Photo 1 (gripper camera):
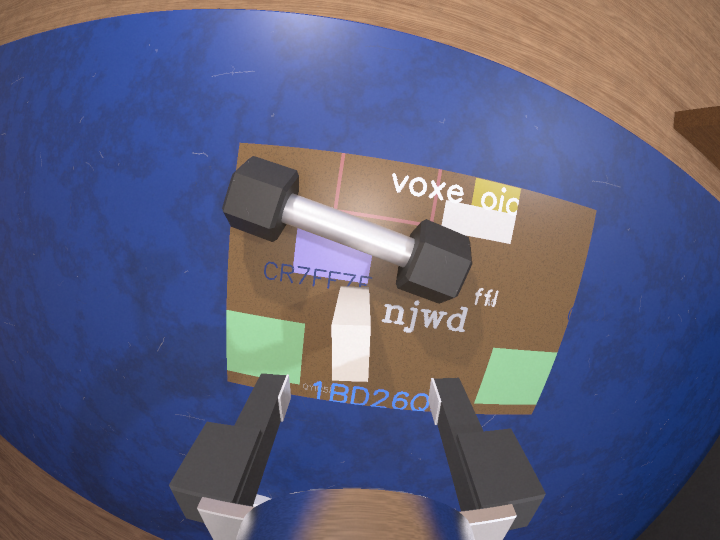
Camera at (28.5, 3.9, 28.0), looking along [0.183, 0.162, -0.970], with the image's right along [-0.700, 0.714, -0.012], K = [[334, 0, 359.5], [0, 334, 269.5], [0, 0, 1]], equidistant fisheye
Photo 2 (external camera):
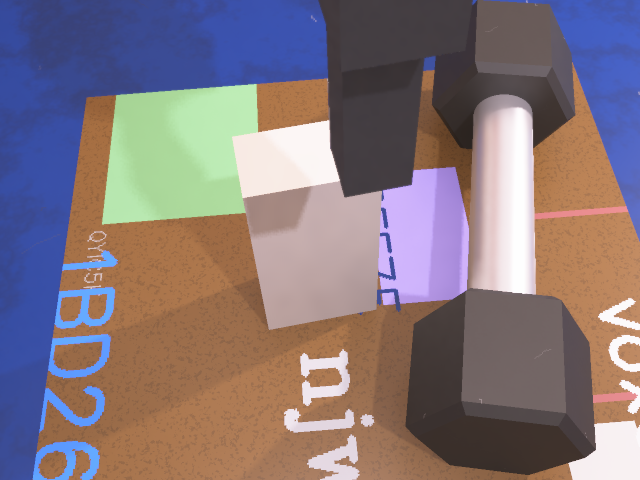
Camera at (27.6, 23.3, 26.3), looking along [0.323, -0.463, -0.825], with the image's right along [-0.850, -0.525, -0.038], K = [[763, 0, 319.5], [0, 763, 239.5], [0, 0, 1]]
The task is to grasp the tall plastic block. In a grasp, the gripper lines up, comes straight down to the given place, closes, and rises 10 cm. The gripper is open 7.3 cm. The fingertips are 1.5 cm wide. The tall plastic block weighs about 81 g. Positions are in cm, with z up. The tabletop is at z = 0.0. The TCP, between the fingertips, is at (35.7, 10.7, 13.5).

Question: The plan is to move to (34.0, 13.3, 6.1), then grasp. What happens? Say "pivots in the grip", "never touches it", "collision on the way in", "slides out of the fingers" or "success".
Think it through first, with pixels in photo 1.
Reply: Open fingertips: (353, 336) and (451, 337)
Their height above the table: 6.1 cm
Way in: a finger hits the tall plastic block at (351, 344).
Answer: collision on the way in
